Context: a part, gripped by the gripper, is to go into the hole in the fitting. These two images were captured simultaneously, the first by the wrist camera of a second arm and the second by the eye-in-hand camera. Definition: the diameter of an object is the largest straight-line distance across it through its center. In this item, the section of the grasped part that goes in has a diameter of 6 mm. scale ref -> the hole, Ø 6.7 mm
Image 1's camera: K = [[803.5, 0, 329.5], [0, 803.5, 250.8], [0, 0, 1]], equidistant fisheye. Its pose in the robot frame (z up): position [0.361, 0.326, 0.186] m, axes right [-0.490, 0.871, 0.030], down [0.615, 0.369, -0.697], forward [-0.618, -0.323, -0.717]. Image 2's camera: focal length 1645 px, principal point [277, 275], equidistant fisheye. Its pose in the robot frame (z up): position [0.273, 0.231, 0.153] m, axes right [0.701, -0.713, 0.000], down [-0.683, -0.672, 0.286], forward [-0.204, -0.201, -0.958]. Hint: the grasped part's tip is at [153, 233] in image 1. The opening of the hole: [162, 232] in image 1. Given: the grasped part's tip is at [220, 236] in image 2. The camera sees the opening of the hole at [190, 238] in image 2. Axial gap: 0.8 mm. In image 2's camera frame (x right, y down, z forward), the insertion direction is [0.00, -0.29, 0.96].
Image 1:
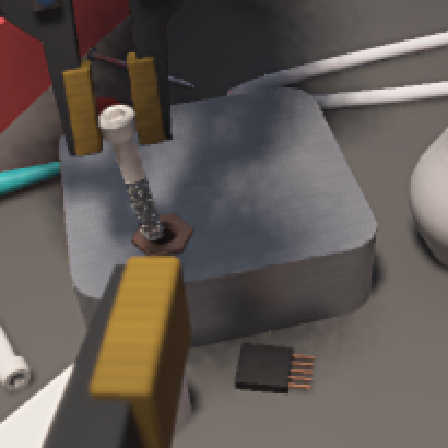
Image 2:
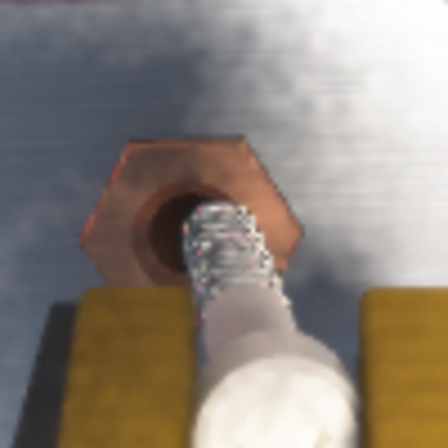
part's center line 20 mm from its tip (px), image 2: [244, 316]

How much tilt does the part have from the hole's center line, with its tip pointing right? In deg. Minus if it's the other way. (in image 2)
-6

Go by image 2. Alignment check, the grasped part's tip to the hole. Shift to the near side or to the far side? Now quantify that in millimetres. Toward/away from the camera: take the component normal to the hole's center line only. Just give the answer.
0.8 mm to the far side

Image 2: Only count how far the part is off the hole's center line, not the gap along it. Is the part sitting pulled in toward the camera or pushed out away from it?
Pulled in toward the camera, 0.8 mm.

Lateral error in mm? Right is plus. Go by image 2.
2.3 mm

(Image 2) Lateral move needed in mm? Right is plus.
-2.3 mm
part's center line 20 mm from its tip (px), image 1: [135, 180]
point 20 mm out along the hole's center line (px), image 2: [174, 318]
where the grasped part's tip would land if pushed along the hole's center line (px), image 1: [153, 235]
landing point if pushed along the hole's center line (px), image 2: [221, 233]

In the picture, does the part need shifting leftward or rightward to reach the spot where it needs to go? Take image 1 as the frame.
It needs shifting rightward.

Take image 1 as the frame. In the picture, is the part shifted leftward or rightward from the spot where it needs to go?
It's shifted leftward.

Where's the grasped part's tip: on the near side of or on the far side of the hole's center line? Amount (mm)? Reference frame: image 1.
0.4 mm to the near side
